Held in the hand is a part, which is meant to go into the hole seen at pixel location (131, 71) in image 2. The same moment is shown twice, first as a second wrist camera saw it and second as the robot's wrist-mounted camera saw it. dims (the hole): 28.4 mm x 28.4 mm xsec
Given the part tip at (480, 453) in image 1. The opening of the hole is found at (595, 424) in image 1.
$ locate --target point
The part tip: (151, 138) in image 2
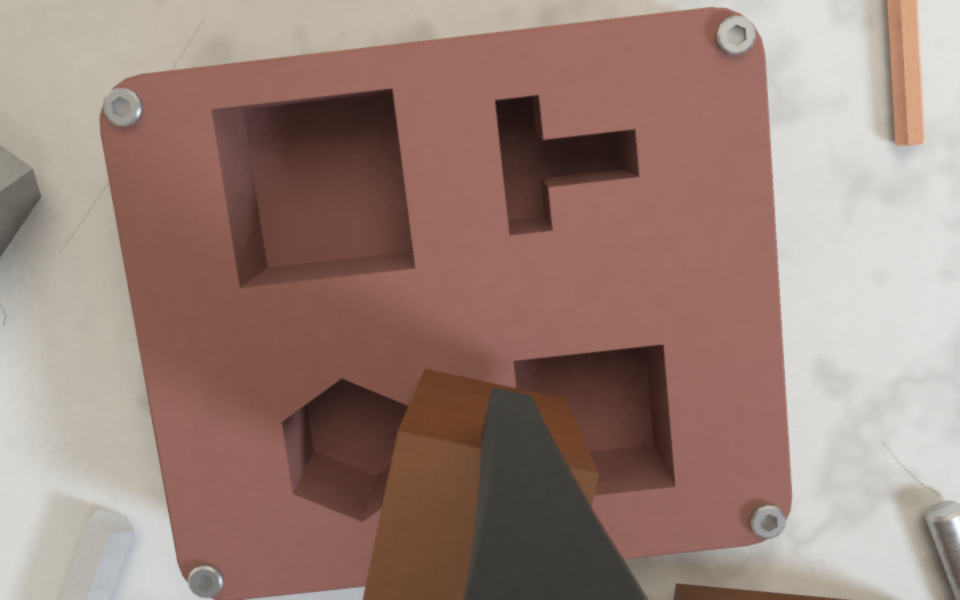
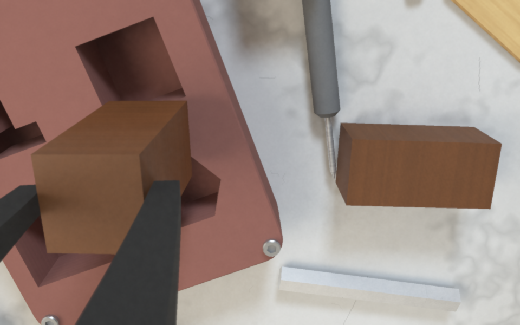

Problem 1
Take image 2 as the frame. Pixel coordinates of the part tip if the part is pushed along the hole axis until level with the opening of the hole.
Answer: (156, 131)
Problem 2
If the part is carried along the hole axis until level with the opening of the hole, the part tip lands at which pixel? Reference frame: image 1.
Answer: (480, 435)
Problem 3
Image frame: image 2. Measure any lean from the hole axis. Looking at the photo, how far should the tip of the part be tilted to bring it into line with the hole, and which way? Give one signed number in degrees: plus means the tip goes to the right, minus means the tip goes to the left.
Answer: -6°
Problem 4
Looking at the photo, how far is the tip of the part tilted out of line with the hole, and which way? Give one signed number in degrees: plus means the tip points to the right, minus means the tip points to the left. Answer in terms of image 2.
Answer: 6°
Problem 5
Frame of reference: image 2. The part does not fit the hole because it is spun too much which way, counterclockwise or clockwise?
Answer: clockwise
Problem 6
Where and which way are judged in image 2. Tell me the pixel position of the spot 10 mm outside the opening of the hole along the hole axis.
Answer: (125, 76)
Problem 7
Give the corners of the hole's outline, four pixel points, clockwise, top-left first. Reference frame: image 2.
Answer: (74, 46), (153, 16), (186, 96), (110, 124)
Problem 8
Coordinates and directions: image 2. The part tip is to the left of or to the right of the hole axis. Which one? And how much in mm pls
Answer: Right, 7.2 mm
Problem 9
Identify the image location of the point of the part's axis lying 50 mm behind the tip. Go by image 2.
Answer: (99, 197)
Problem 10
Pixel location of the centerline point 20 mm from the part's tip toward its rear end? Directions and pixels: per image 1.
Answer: (479, 480)
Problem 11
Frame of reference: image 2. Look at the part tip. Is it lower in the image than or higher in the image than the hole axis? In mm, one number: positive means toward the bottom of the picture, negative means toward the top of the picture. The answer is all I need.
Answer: 20.9
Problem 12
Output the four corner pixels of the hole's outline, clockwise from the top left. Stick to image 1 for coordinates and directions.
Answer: (513, 360), (663, 344), (675, 486), (529, 502)
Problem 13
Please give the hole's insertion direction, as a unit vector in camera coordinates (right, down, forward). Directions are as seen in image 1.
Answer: [0.00, -0.18, 0.98]
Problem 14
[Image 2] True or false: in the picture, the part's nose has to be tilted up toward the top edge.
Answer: False
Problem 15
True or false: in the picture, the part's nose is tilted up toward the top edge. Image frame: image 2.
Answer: True
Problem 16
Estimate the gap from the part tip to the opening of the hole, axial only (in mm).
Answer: 10.2 mm
